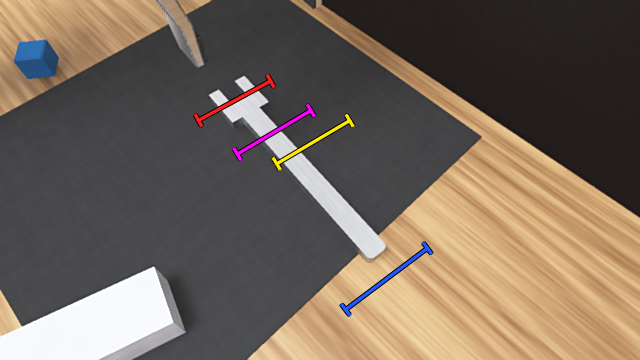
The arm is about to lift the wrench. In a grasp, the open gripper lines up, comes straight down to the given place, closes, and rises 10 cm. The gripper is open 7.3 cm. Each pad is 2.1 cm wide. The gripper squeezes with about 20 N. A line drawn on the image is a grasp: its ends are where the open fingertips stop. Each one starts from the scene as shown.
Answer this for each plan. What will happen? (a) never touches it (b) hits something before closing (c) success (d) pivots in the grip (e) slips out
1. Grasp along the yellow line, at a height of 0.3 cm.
c
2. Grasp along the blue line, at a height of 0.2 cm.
a
